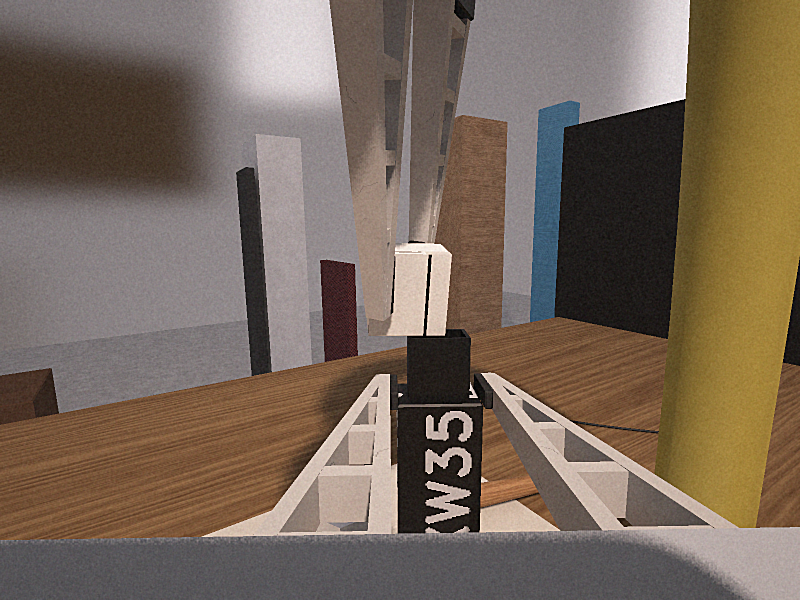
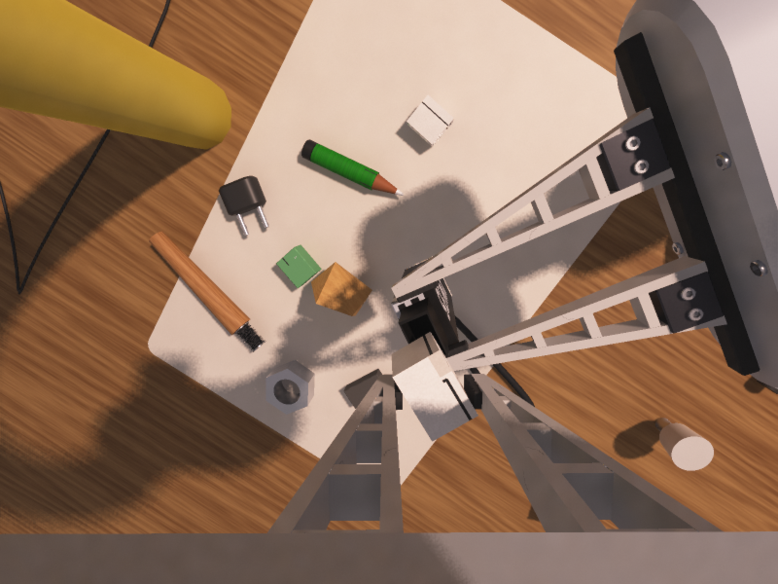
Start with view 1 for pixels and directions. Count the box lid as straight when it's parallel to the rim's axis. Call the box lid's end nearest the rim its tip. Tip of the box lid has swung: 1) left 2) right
1
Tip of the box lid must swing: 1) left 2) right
2
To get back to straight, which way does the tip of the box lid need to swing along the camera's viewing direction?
Toward the camera
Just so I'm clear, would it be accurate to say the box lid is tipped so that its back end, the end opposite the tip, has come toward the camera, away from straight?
Yes
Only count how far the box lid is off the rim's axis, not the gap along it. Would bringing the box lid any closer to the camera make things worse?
No
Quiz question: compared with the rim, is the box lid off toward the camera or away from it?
Away from it
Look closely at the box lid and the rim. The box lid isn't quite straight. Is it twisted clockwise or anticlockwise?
anticlockwise
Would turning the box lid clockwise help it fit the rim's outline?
Yes.
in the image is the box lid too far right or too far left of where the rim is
too far left
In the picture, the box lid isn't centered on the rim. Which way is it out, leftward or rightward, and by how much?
Leftward, 11 mm
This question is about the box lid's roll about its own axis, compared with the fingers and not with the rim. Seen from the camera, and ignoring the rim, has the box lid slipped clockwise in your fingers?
No
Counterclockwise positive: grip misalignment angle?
+30°
